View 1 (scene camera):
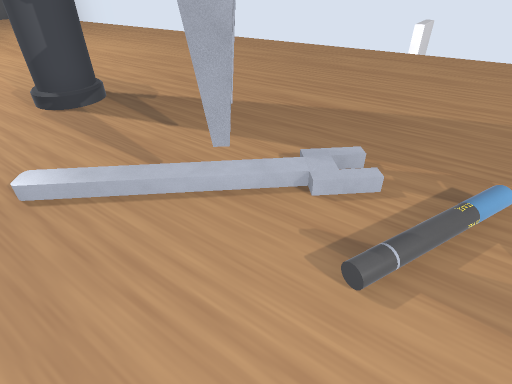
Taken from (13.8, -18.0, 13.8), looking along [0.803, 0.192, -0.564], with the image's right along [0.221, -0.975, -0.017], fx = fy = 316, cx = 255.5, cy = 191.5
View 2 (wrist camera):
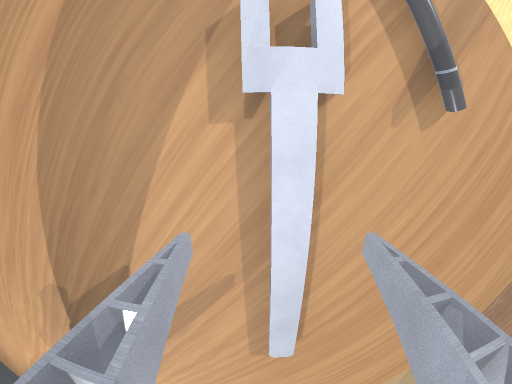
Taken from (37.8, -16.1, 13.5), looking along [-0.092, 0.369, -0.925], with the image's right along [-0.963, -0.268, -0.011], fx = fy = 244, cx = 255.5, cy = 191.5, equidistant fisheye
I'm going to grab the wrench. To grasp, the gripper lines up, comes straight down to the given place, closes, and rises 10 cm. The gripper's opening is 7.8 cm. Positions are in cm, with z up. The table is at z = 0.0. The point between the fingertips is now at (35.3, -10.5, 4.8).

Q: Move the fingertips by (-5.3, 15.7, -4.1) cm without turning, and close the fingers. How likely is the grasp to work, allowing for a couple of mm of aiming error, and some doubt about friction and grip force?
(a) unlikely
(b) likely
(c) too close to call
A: a
